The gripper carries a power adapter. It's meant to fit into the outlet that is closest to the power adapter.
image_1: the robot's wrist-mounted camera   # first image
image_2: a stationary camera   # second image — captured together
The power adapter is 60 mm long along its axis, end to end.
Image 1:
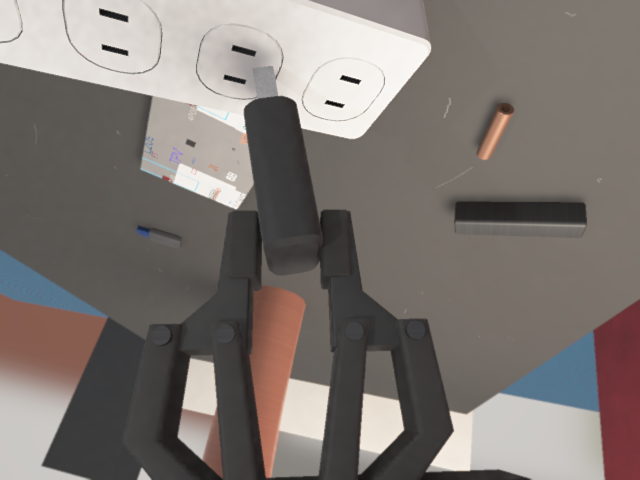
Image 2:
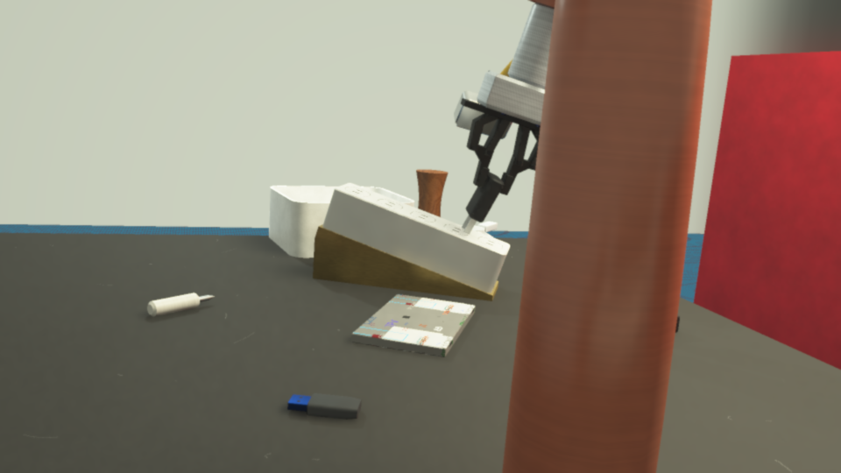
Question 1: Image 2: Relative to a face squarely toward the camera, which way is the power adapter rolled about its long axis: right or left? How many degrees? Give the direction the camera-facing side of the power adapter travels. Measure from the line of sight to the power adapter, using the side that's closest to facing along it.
Can't tell exactly from this view: somewhere between 1.0° left and 31.0° right. I'd look again from closer, or from another side.

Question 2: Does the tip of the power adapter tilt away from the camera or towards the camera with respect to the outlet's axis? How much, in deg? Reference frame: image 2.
0.5° away

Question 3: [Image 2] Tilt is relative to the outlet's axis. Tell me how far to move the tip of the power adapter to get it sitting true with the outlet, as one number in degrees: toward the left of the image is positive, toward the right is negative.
-8.8°

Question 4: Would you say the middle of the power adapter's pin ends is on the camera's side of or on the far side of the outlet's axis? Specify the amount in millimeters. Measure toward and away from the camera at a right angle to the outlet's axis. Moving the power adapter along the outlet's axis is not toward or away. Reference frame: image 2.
2.1 mm to the camera's side

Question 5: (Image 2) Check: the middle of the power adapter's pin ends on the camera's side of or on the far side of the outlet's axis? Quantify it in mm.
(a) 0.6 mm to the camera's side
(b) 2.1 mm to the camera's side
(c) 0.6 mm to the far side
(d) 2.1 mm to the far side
b

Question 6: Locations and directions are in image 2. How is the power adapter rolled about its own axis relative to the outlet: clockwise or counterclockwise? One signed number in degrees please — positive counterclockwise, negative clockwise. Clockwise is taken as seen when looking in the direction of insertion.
20.1

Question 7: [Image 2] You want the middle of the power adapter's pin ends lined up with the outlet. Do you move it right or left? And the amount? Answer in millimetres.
8.3 mm left

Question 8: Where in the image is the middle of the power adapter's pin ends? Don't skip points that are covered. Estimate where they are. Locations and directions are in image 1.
(264, 81)

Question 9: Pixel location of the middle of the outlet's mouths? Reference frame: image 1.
(239, 65)

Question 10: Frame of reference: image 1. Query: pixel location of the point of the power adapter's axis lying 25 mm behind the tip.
(275, 149)

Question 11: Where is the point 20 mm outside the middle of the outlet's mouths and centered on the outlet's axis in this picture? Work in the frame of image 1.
(237, 118)

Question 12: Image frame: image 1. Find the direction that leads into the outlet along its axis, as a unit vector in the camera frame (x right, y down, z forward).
[-0.03, -0.93, 0.36]

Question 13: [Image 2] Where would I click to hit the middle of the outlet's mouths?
(456, 229)

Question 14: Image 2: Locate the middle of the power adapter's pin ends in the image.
(465, 230)

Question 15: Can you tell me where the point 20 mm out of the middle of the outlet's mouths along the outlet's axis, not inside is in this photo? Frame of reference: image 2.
(463, 210)

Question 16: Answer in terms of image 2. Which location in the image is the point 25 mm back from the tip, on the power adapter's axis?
(477, 208)

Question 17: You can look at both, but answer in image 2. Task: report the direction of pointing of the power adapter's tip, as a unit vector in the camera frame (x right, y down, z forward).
[-0.46, 0.85, 0.25]

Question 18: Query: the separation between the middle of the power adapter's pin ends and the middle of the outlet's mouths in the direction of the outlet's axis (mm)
2.5

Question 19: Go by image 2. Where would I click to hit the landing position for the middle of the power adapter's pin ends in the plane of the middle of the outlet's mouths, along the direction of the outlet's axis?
(464, 233)

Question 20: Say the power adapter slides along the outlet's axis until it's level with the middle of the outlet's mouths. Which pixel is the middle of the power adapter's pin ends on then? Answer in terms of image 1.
(264, 75)

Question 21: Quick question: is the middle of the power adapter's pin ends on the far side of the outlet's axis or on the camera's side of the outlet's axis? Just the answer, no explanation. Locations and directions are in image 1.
far side

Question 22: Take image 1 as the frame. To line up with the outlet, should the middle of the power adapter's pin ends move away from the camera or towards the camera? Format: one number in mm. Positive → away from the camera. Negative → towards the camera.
-3.2
